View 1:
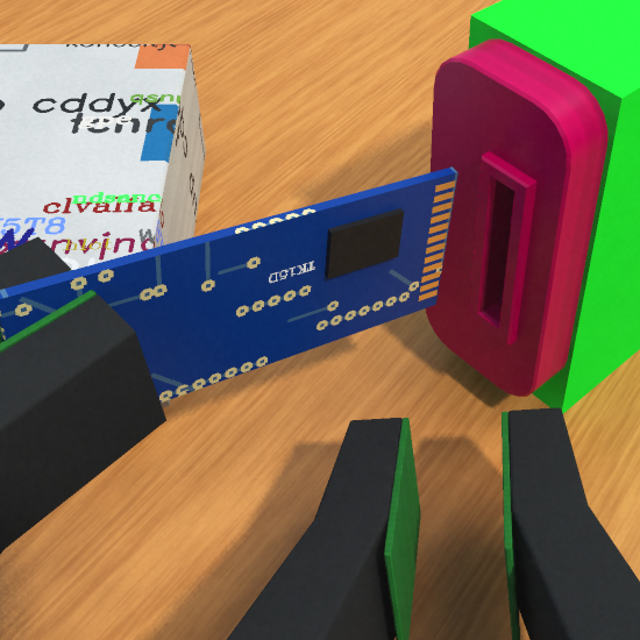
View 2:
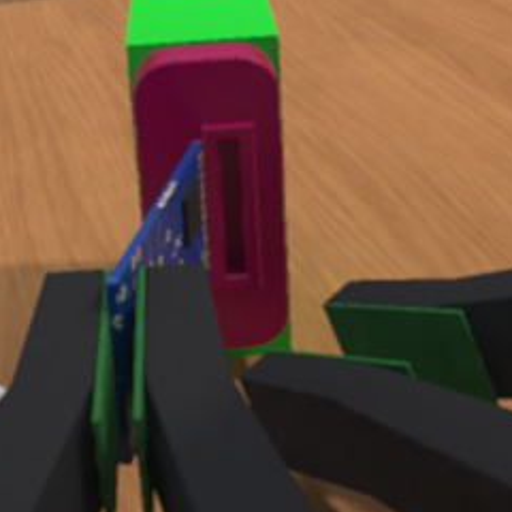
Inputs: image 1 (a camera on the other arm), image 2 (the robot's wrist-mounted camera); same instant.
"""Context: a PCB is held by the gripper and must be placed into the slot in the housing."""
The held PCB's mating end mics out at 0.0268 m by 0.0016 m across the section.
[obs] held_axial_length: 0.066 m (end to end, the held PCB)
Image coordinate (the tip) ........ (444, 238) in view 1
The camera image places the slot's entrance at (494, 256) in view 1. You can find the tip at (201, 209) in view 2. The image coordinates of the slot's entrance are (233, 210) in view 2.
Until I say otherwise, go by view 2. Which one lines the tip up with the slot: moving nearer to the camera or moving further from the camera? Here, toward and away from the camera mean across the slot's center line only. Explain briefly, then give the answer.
View 2: tip at (201, 209), slot at (233, 210)
View 1: tip at (444, 238), slot at (494, 256)
Let g be the gap along the axis, d the offset away from view 2's camera, and s the offset to the right in view 2
s ≈ -6.0 mm
In view 2 it looks -0.7 mm out along the axis: 0.44 g + 0.9 d + 0.03 s = -0.7
In view 1 it looks 5.0 mm out along the axis: 0.82 g + 0.46 d - 0.33 s = 5.0
Solving: g = 5.5 mm, d = -3.3 mm
Final answer: further
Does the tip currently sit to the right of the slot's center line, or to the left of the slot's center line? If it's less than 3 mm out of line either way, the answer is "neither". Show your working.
Tip at (201, 209), slot at (233, 210)
Gap along the axis ≈ 5.6 mm
Pushed straight in, it lands at (200, 197)
Its miss has a component of 31.0 px to the left
Scale that way ≈ 5.14 px/mm
Offset = 31.0 / 5.14 = 6.0 mm
Final answer: left
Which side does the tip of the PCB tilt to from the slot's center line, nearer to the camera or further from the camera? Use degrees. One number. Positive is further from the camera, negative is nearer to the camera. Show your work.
Tip at (201, 209)
50 mm back along its center line: (144, 324)
If it were straight, that would be at (210, 358)
The difference has a component of 34.6 px nearer to the camera
At about 5.86 px/mm, that's 34.6 / 5.86 = 5.9 mm
Its rear end leans asin(5.9 / 50) = 7° that way, so its tip points further from the camera
Final answer: 7
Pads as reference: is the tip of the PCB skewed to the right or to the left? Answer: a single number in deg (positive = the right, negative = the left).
11
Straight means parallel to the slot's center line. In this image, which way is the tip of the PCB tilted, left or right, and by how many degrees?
Right, 11 degrees
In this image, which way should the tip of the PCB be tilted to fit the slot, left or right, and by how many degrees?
Left, 11 degrees
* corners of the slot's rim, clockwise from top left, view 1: (493, 181), (511, 193), (496, 324), (480, 312)
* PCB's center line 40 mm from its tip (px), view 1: (207, 314)
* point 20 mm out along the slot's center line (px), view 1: (404, 317)
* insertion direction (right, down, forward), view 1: [0.69, -0.46, 0.56]
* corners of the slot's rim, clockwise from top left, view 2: (219, 141), (238, 140), (246, 275), (227, 276)
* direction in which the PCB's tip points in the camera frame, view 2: [0.21, -0.23, 0.95]
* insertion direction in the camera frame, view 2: [0.02, -0.34, 0.94]
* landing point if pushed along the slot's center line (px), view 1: (469, 223)
